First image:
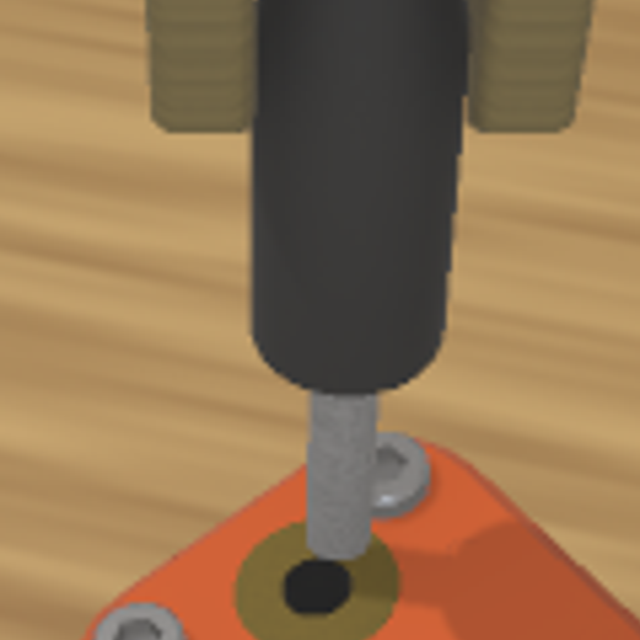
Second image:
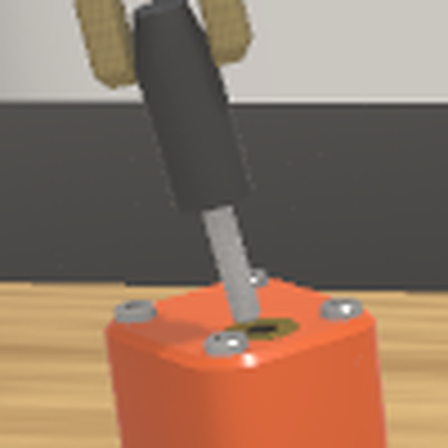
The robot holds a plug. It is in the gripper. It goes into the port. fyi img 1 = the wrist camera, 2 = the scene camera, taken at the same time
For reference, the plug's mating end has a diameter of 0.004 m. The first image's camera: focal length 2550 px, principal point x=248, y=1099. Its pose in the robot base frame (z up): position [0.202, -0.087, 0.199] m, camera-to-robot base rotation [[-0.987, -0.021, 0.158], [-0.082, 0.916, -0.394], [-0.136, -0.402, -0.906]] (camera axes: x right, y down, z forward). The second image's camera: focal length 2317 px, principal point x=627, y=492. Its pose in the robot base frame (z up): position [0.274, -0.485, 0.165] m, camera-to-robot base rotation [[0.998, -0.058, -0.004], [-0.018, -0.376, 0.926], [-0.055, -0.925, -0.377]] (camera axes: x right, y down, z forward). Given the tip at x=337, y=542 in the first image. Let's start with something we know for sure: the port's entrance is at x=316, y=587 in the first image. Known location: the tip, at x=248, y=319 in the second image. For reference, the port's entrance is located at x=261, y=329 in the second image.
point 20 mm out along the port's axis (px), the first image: x=276, y=376
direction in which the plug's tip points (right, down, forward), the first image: [0.00, 0.48, 0.88]
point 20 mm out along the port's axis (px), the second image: x=244, y=188
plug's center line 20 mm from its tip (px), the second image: x=209, y=183
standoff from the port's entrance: 2.2 mm
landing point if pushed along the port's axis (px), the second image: x=250, y=334
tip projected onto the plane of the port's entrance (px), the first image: x=341, y=563

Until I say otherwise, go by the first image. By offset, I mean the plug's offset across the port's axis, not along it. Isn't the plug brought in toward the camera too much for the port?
No

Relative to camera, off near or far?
Far

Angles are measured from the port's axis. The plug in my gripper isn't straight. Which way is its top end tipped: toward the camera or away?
Away from the camera.

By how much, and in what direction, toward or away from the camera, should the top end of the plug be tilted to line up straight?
4° toward the camera

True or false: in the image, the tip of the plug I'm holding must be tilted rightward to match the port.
True

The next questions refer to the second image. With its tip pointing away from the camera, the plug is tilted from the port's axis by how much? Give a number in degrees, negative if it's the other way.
+4
